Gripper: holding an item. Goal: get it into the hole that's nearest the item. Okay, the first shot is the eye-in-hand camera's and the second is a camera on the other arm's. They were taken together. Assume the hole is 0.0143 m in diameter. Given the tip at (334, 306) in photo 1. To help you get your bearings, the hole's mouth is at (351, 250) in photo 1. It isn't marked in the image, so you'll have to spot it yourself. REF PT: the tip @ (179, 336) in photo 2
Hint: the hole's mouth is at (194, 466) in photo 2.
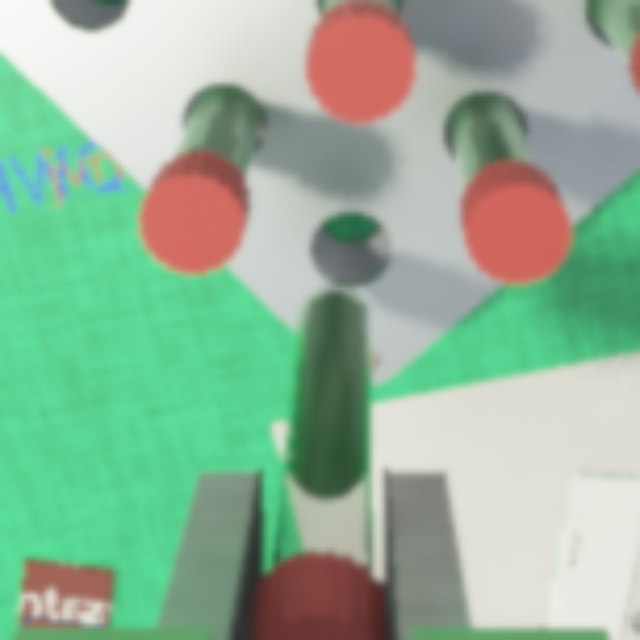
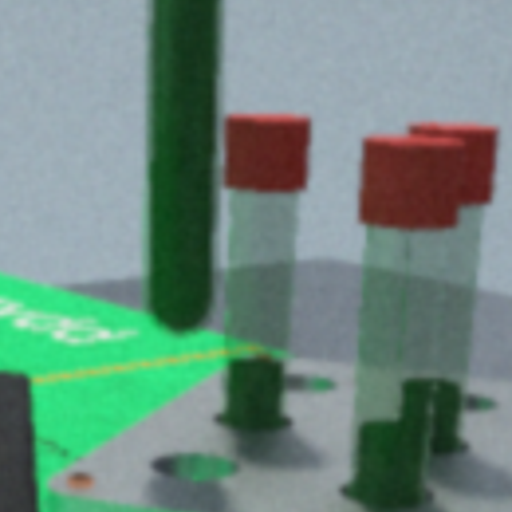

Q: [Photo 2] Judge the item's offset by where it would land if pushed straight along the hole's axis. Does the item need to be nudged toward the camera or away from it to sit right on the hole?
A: Toward it

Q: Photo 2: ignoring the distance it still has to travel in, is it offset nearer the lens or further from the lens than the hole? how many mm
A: further from the lens, 1.2 mm

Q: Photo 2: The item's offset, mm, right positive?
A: -3.2 mm

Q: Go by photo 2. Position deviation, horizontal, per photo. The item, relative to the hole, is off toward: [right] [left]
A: Left

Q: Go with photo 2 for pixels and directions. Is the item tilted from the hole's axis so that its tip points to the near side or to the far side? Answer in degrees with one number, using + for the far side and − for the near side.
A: 0

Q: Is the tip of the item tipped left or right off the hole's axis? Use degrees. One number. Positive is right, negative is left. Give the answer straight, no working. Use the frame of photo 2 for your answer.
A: 1
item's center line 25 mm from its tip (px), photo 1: (331, 373)
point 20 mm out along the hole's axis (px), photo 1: (350, 292)
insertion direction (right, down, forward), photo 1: [0.00, -0.37, 0.93]
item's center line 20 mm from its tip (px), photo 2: (182, 207)
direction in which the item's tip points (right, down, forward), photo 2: [-0.01, 0.96, 0.27]
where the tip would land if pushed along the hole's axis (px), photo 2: (174, 463)
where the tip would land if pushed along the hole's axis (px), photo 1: (336, 262)
